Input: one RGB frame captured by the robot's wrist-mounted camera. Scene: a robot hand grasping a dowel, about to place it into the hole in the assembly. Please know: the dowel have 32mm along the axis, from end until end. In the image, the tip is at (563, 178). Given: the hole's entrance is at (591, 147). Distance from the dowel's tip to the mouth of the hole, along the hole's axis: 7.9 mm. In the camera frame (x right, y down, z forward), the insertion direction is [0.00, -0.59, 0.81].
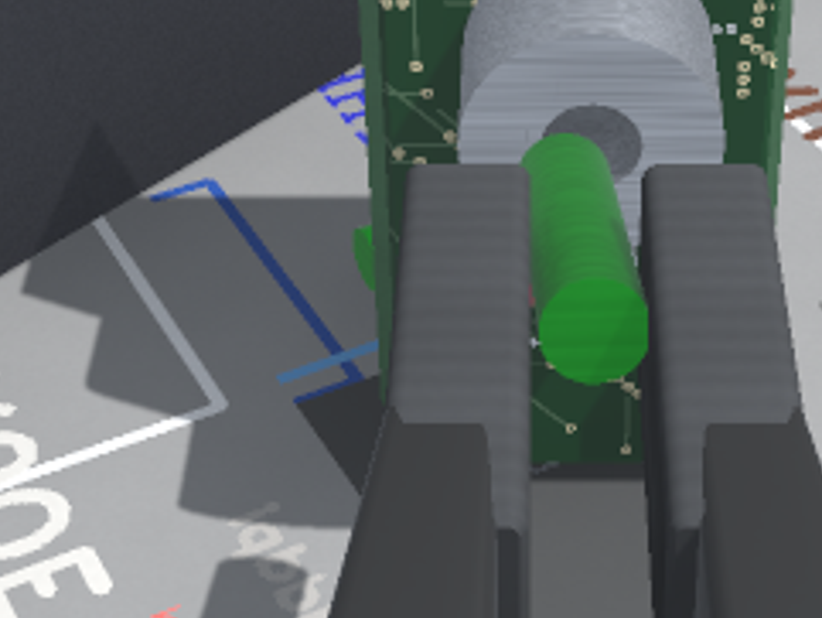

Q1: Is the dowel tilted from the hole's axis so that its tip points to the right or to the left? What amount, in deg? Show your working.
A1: Tip at (563, 178)
30 mm back along its center line: (592, 320)
If it were straight, that would be at (567, 434)
The difference has a component of 28.1 px to the right
At about 14.73 px/mm, that's 28.1 / 14.73 = 1.9 mm
Its tail end leans asin(1.9 / 30) = 4° that way, so its tip points to the left
So: 4° left
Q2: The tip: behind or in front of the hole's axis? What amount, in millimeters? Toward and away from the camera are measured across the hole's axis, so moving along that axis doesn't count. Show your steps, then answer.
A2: Tip at (563, 178), hole at (591, 147)
Gap along the axis ≈ 7.9 mm
Pushed straight in, it lands at (562, 122)
Its miss has a component of 25.8 px toward the viewer
Scale that way ≈ 9.88 px/mm
Offset = 25.8 / 9.88 = 2.6 mm
So: 2.6 mm in front
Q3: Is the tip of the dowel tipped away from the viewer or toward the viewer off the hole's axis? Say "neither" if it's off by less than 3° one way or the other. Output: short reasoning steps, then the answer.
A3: Tip at (563, 178)
30 mm back along its center line: (592, 320)
If it were straight, that would be at (567, 434)
The difference has a component of 99.8 px toward the viewer
At about 11.14 px/mm, that's 99.8 / 11.14 = 9.0 mm
Its tail end leans asin(9.0 / 30) = 17° that way, so its tip points away from the viewer
So: Away
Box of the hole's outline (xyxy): [540, 105, 642, 188]
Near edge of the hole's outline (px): (590, 104)
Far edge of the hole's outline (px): (592, 188)
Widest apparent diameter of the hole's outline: 102 px
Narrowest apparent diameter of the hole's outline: 83 px
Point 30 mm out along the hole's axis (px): (599, 385)
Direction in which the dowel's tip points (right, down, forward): [-0.05, -0.32, 0.95]
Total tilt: 18°
